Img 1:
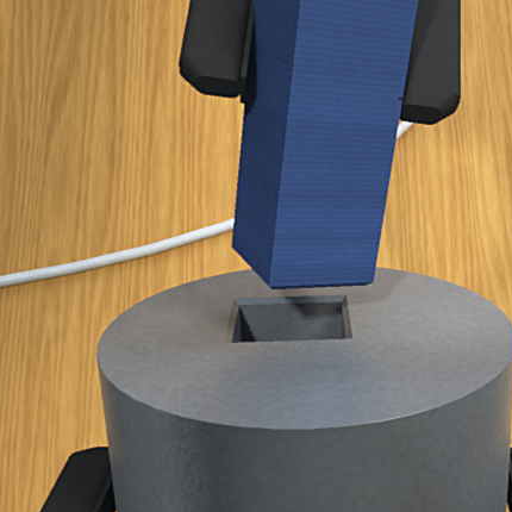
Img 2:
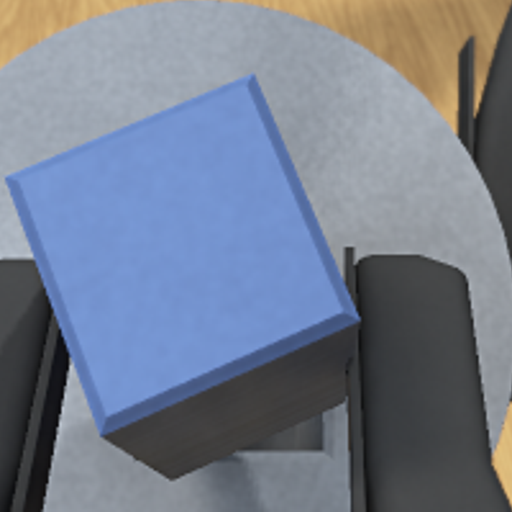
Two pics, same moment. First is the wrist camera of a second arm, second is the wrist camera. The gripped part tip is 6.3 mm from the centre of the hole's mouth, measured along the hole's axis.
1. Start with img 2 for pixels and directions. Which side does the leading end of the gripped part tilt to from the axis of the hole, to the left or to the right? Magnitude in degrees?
8° right

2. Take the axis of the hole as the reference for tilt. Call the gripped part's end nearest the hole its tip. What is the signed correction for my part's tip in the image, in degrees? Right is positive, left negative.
-8°

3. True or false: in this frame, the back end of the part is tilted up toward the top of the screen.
True

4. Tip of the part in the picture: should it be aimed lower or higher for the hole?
higher

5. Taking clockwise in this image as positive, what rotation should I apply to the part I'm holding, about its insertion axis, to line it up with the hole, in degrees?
+23°

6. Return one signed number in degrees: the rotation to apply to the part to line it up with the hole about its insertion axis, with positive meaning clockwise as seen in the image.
23

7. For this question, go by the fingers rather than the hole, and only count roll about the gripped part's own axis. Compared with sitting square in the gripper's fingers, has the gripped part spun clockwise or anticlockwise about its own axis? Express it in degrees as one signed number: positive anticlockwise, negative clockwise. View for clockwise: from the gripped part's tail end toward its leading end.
23
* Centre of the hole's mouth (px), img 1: [289, 317]
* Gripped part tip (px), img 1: [300, 269]
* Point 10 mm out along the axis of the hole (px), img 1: [286, 241]
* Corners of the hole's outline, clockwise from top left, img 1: [238, 299], [341, 296], [346, 336], [230, 340]
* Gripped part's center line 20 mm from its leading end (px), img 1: [320, 107]
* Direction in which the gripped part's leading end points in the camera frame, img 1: [-0.14, 0.92, 0.35]
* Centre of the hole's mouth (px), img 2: [236, 357]
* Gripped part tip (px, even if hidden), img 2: [224, 353]
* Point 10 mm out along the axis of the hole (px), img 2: [250, 346]
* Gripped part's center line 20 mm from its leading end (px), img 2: [208, 317]
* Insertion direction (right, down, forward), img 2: [-0.16, 0.32, 0.93]
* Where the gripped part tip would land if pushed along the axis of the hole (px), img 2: [215, 361]
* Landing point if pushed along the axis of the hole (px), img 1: [301, 316]
